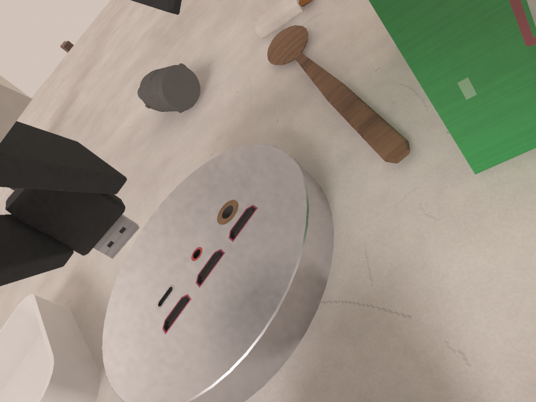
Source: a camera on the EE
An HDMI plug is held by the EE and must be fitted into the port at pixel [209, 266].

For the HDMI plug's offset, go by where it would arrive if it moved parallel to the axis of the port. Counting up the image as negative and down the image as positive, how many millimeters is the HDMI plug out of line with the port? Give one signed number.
+7 mm

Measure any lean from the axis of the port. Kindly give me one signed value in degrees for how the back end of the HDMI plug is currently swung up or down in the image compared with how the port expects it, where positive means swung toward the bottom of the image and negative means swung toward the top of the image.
-2°

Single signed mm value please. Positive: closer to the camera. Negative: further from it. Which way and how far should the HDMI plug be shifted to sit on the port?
11

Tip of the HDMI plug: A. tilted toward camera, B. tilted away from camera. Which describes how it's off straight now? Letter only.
B

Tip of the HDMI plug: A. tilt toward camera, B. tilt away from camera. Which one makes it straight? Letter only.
A
